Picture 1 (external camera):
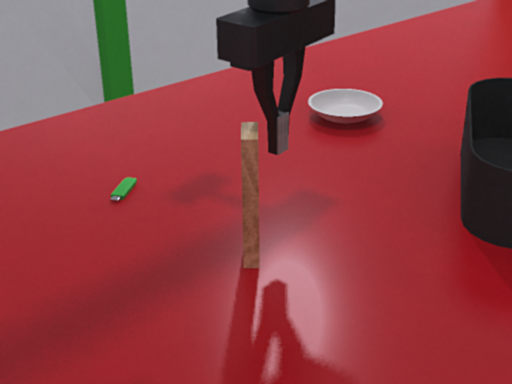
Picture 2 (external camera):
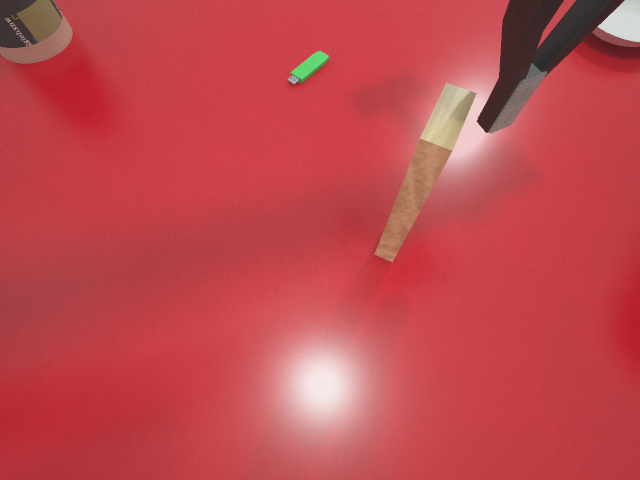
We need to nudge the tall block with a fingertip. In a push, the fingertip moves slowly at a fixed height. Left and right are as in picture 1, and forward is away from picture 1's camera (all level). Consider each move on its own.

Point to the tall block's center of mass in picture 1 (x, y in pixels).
(250, 196)

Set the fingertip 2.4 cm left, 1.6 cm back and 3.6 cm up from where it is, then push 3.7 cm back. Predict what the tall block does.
It starts to tip over.

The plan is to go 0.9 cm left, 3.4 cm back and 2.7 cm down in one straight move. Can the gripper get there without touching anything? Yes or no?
No

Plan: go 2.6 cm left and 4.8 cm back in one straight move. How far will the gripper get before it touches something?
About 2.2 cm

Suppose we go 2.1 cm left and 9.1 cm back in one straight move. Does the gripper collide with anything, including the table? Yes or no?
Yes
